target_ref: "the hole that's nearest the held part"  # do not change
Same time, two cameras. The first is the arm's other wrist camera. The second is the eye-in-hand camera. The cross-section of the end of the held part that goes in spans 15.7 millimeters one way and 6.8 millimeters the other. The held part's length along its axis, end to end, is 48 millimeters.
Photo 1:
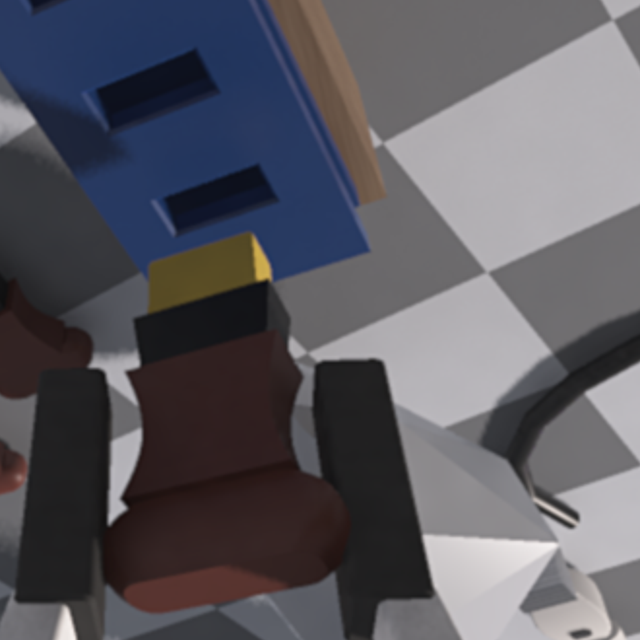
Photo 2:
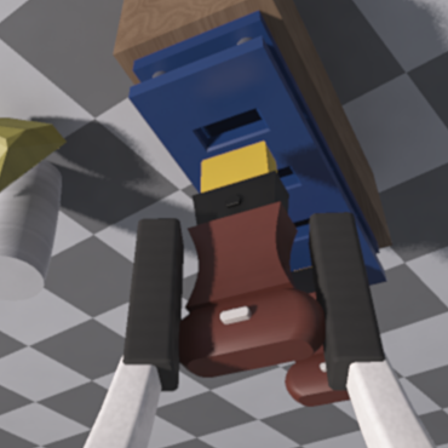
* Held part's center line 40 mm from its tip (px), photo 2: [246, 319]
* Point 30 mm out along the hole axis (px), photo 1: [225, 360]
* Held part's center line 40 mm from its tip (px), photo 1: [220, 519]

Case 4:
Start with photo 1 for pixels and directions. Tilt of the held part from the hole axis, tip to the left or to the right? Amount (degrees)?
0°
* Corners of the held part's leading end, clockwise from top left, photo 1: [151, 261], [249, 231], [266, 261], [170, 290]
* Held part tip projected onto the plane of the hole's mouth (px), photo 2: [236, 126]
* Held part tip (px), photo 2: [238, 159]

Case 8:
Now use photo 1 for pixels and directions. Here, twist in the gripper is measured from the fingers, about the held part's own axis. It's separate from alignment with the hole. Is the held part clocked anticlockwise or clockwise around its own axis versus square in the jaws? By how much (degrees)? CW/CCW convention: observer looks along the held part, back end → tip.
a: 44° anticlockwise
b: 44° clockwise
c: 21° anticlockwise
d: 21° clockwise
c
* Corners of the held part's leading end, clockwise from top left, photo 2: [203, 160], [263, 141], [273, 159], [214, 177]

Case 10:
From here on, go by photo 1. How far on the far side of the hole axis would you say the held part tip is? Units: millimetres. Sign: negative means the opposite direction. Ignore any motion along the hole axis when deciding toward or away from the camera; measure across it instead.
1

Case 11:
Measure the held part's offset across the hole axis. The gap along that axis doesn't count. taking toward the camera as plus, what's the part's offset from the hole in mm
-1 mm

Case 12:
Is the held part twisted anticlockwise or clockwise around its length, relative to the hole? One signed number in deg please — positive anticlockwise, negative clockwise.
-1
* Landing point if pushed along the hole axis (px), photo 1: [205, 207]
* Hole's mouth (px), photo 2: [231, 130]
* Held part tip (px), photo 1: [208, 261]
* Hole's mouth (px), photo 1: [215, 201]
